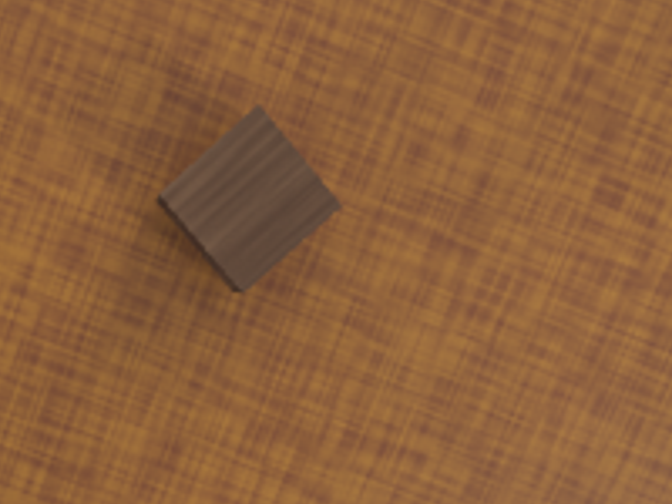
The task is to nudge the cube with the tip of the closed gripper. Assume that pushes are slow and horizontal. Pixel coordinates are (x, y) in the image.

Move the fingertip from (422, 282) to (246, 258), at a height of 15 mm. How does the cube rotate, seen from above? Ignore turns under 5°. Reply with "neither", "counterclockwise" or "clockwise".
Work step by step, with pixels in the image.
In the image, it goes mostly left.
The center of mass is at (244, 203).
The push's line passes below the center of mass.
Pushing left, below the center of mass, turns it clockwise.
Answer: clockwise
